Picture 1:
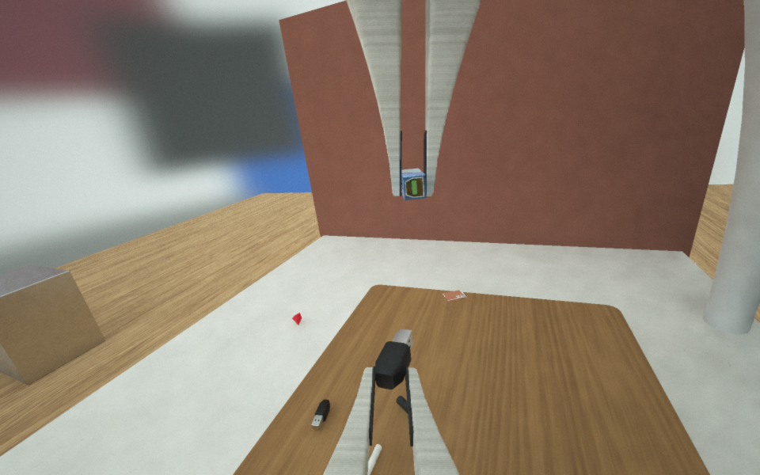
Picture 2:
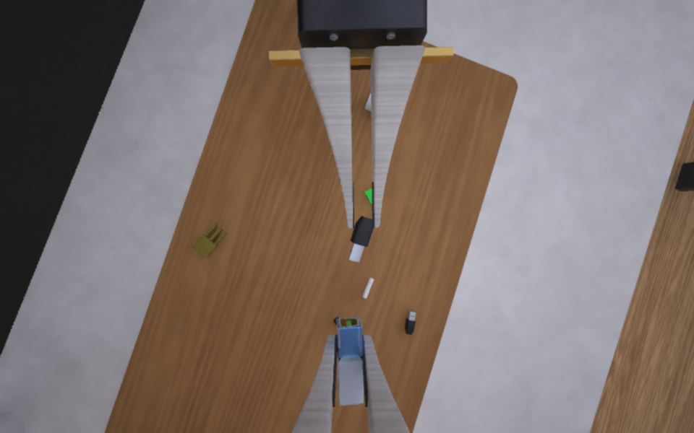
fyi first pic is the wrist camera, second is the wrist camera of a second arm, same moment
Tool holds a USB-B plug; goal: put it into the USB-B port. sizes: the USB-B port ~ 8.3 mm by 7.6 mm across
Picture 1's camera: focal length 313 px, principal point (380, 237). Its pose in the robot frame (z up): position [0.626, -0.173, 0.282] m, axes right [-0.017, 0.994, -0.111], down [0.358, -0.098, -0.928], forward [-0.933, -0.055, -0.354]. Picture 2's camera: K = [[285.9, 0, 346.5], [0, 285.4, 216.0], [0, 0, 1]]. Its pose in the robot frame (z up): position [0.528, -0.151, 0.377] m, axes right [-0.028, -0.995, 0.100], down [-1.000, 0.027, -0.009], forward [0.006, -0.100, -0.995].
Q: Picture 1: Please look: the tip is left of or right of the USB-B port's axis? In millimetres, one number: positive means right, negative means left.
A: -16.7
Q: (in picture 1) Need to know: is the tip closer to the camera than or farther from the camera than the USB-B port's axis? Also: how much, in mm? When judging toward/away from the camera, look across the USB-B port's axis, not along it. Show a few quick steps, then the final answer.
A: Picture 1: tip at (405, 336), USB-B port at (414, 187)
Picture 2: tip at (353, 260), USB-B port at (348, 322)
Let g be the gap along the axis, d the offset away from picture 1's camera, and s the offset to the right in picture 1
s ≈ -16.7 mm
In picture 1 it looks 60.4 mm out along the axis: 0.16 g + 0.93 d + 0.34 s = 60.4
In picture 2 it looks 40.1 mm out along the axis: 0.91 g + 0.4 d - 0.07 s = 40.1
Solving: g = 12.5 mm, d = 68.9 mm
Answer: 68.9 mm farther
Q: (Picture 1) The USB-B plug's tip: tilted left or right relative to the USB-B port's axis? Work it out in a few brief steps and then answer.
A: Tip at (405, 336)
30 mm back along its center line: (385, 379)
If it were straight, that would be at (409, 380)
The difference has a component of 23.8 px left
At about 2.46 px/mm, that's 23.8 / 2.46 = 9.7 mm
Its back end leans asin(9.7 / 30) = 19° that way, so its tip points right
Answer: right
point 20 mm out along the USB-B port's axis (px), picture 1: (418, 194)
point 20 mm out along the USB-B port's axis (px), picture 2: (348, 278)
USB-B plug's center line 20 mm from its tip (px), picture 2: (362, 232)
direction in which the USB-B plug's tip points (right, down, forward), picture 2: [-0.30, 0.95, 0.02]
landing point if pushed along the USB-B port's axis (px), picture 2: (353, 278)
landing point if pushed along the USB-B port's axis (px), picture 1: (404, 322)
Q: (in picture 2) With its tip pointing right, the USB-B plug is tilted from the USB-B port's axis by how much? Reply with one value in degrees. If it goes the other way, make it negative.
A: -19
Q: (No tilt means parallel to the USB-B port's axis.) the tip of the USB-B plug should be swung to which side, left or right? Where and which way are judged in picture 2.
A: right
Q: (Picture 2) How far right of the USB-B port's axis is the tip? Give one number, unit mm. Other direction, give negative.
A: 3.1
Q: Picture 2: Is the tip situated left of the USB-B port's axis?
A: no
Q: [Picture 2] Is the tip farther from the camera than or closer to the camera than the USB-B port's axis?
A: farther
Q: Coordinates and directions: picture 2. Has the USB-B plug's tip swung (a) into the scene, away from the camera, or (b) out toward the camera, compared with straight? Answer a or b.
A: b
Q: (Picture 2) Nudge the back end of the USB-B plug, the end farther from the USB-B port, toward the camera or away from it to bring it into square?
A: Toward the camera
